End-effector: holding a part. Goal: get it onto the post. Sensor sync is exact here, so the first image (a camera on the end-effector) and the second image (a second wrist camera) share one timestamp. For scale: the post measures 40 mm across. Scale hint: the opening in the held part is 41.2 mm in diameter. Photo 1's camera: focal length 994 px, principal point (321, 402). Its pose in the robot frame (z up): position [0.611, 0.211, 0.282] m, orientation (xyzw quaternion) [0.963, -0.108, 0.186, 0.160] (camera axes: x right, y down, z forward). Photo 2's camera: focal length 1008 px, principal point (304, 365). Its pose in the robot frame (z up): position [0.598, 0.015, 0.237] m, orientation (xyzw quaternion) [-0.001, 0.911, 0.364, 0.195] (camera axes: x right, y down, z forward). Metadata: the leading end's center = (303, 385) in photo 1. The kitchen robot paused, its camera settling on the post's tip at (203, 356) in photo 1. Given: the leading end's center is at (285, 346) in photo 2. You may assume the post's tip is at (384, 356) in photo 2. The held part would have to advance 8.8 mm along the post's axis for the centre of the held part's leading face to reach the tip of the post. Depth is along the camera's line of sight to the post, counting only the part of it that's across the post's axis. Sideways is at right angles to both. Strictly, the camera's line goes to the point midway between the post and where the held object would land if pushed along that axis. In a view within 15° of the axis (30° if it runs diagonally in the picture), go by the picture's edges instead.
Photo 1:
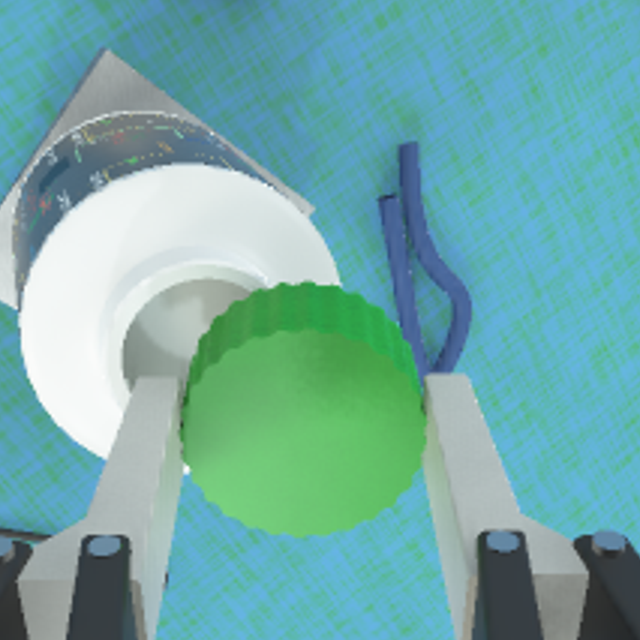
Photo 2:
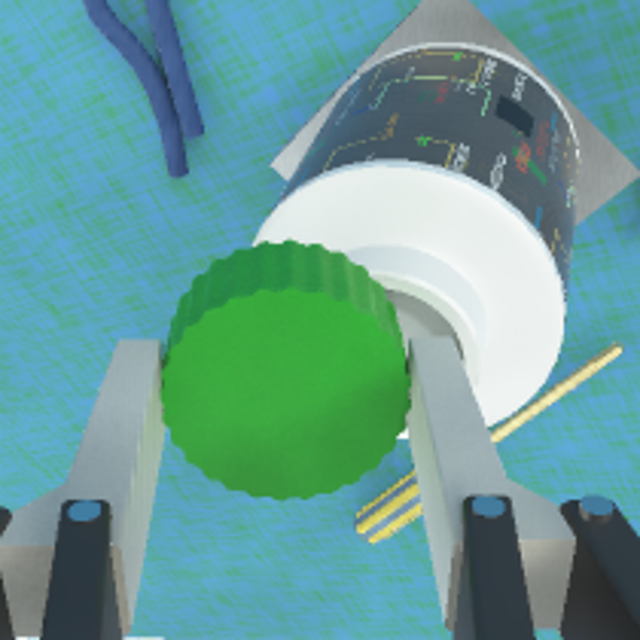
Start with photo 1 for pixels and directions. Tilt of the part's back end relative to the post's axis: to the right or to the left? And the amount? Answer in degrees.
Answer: 16.8 degrees left
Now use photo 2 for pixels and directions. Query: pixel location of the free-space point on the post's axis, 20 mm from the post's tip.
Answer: (363, 417)
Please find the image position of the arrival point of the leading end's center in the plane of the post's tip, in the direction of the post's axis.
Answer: (297, 321)
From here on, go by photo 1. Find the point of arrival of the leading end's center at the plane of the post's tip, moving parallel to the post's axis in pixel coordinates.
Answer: (291, 369)
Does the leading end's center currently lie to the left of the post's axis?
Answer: no
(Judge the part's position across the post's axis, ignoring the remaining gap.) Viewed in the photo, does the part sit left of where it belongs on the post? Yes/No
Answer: No
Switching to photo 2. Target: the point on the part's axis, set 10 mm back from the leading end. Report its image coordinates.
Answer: (285, 372)
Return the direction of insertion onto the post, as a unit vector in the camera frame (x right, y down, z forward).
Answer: [0.25, -0.58, 0.77]
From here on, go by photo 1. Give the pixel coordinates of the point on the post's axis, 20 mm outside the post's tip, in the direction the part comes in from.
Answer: (223, 395)
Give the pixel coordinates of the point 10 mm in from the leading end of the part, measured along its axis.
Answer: (303, 411)
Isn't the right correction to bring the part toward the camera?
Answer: Yes
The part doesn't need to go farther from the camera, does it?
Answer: No, it doesn't.
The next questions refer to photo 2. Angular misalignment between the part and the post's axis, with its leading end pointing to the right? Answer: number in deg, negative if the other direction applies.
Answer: -13.4
